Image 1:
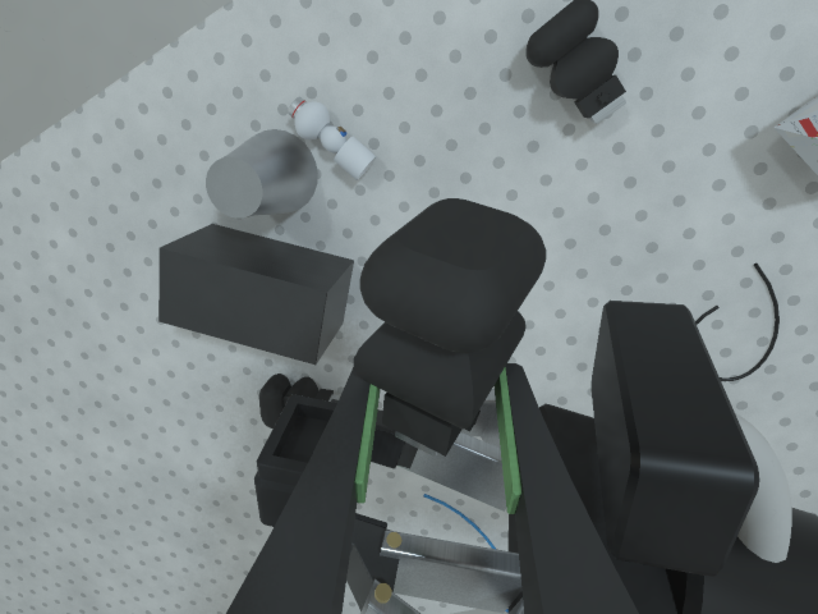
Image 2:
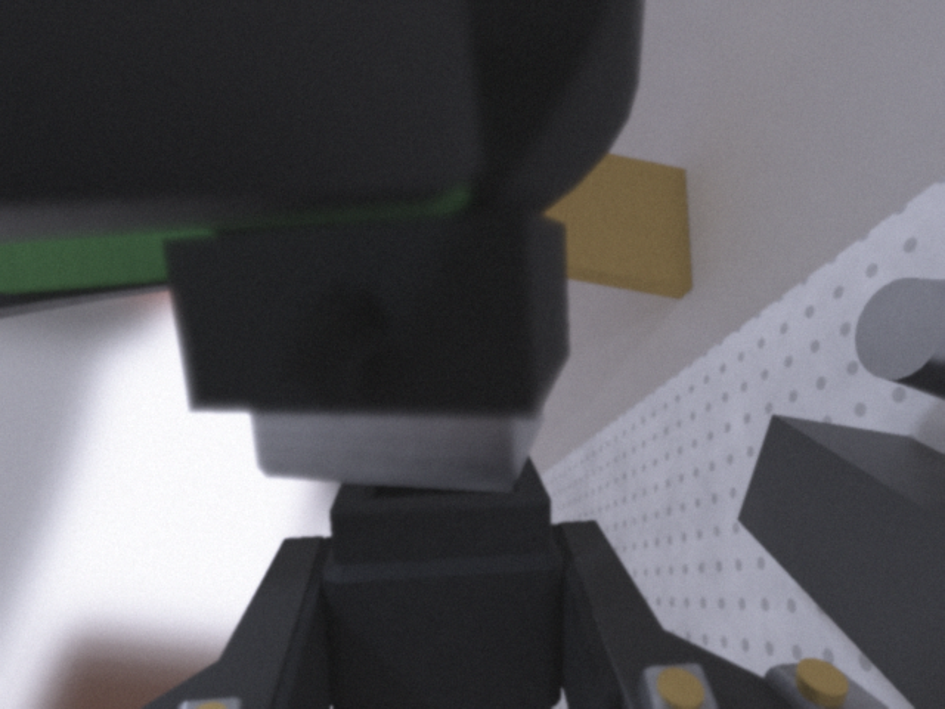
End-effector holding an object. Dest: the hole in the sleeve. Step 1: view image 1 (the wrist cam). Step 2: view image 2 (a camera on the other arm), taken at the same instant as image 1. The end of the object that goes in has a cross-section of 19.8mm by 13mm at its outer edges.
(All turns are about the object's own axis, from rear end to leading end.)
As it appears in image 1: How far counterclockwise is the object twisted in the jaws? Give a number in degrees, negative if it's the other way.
-26
